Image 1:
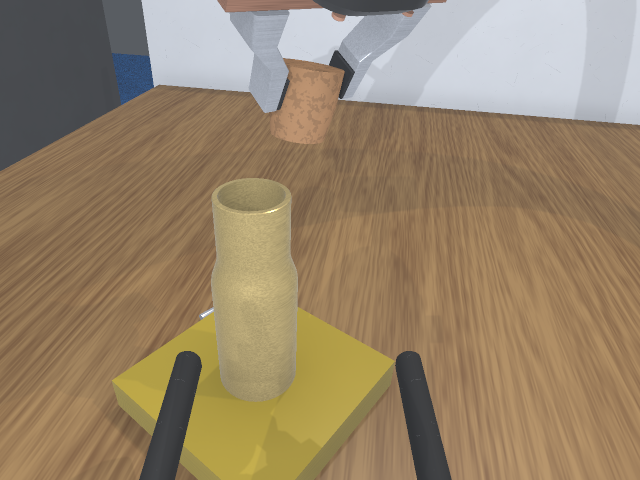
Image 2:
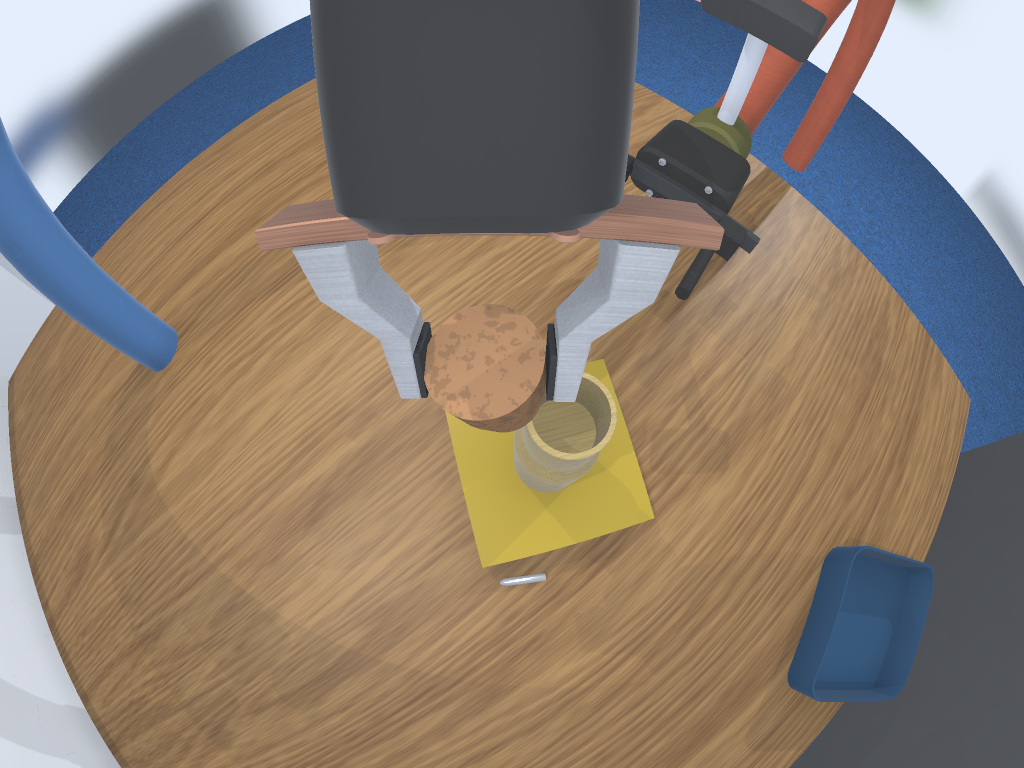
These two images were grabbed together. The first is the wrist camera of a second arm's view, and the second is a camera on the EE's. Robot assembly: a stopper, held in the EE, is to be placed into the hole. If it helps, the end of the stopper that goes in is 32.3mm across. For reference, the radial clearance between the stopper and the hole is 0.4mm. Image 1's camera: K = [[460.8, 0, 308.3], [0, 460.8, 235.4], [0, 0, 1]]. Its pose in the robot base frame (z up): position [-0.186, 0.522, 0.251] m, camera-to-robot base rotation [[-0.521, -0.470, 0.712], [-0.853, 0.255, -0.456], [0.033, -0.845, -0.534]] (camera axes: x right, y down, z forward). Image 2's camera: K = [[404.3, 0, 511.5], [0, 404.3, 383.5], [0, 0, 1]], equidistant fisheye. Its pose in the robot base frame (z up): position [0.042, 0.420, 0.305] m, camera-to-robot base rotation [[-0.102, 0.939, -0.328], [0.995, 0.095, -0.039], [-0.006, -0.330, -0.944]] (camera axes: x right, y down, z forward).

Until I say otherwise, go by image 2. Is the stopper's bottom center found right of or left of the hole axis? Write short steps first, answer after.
Bottom at (504, 394), hole at (571, 413)
Gap along the axis ≈ 24.6 mm
Pushed straight in, it lands at (505, 413)
Its miss has a component of 64.5 px left
Scale that way ≈ 2.47 px/mm
Offset = 64.5 / 2.47 = 26.1 mm
Answer: Left

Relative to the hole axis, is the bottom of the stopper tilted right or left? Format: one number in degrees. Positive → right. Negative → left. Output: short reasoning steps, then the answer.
Bottom at (504, 394)
30 mm back along its center line: (484, 363)
If it were straight, that would be at (501, 361)
The difference has a component of 16.6 px left
At about 3.57 px/mm, that's 16.6 / 3.57 = 4.6 mm
Its tail end leans asin(4.6 / 30) = 9° that way, so its bottom points right
Answer: 9

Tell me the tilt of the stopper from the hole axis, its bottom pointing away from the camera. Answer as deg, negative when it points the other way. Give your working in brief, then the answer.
Bottom at (504, 394)
30 mm back along its center line: (484, 363)
If it were straight, that would be at (501, 361)
The difference has a component of 4.3 px towards the camera
At about 3.37 px/mm, that's 4.3 / 3.37 = 1.3 mm
Its tail end leans asin(1.3 / 30) = 2° that way, so its bottom points away from the camera
Answer: 2

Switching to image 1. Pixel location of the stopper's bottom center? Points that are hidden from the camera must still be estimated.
(297, 135)

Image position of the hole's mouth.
(251, 194)

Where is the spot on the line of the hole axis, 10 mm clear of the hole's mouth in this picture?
(251, 175)

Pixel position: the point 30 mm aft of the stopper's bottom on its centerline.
(306, 71)

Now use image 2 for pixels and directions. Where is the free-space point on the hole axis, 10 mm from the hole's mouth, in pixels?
(575, 406)

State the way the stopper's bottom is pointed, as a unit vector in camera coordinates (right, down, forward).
[0.17, 0.32, 0.93]

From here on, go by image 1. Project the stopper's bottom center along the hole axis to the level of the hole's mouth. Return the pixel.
(296, 181)
